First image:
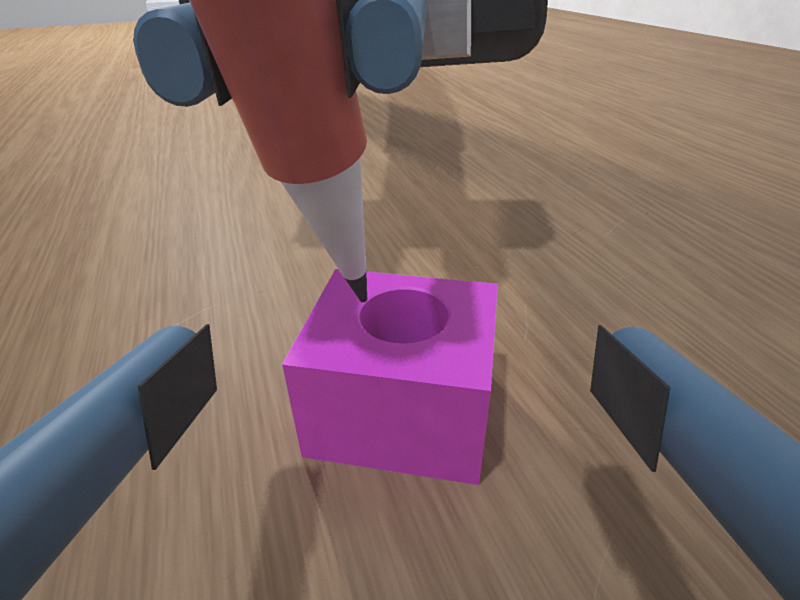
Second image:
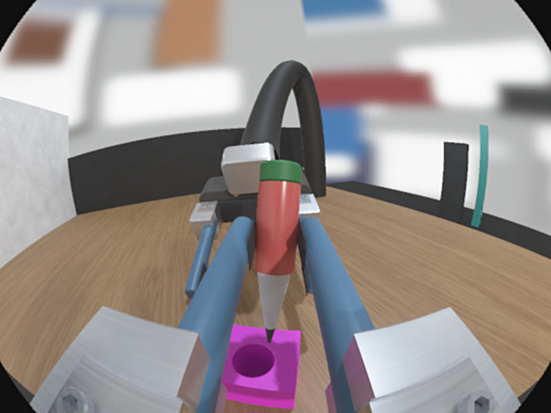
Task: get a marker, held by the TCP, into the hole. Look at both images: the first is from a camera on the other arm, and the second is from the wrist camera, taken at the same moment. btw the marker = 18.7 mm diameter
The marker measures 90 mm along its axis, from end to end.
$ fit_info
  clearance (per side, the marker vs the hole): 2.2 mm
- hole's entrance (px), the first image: (403, 312)
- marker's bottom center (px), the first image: (363, 299)
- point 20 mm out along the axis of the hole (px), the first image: (402, 245)
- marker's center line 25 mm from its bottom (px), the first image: (338, 223)
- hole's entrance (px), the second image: (252, 359)
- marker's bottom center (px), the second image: (269, 341)
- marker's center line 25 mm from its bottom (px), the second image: (271, 302)
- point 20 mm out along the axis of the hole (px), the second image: (247, 339)
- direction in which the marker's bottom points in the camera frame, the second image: [-0.06, 1.00, -0.01]
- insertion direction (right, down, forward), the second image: [0.05, 0.96, 0.27]
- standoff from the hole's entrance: 8.8 mm
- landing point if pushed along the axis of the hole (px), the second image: (270, 350)
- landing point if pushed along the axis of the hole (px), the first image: (365, 328)

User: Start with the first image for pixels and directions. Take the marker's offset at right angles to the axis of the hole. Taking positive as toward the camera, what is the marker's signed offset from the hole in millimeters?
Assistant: +5.7 mm

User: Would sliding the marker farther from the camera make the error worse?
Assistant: No

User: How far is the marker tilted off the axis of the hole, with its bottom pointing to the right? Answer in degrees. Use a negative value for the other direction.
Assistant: 8

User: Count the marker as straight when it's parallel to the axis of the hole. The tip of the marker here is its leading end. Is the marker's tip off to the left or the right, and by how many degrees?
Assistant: The right, 8°

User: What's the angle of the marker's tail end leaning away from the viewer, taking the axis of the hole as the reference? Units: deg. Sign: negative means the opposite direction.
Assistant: -16

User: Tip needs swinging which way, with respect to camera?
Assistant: Toward the camera.
